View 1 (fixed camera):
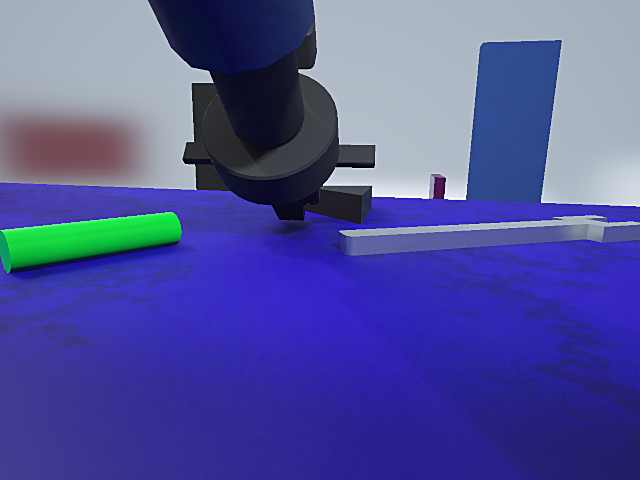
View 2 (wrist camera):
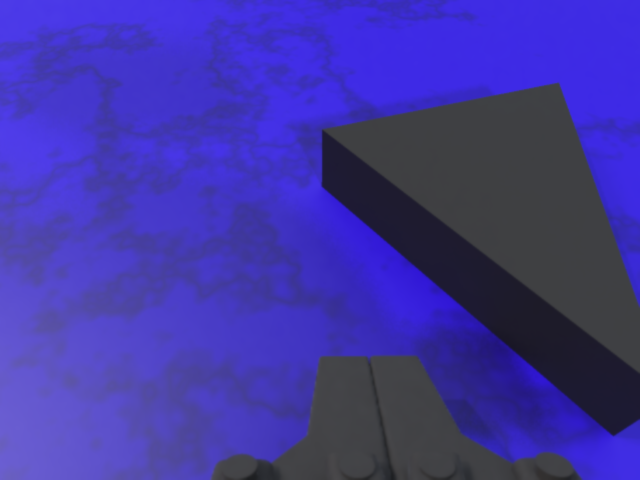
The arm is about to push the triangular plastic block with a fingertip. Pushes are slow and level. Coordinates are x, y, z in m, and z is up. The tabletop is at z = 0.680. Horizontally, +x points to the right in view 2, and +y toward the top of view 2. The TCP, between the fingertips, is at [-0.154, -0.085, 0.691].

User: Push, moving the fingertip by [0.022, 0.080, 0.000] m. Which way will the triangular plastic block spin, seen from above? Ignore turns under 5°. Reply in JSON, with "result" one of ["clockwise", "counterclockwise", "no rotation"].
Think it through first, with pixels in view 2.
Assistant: The push goes from [367, 403] to [424, 143].
In view 2, it goes mostly up.
The center of mass is at [487, 204].
The push's line passes left of the center of mass.
Pushing up, left of the center of mass, turns it clockwise.
Answer: {"result": "clockwise"}
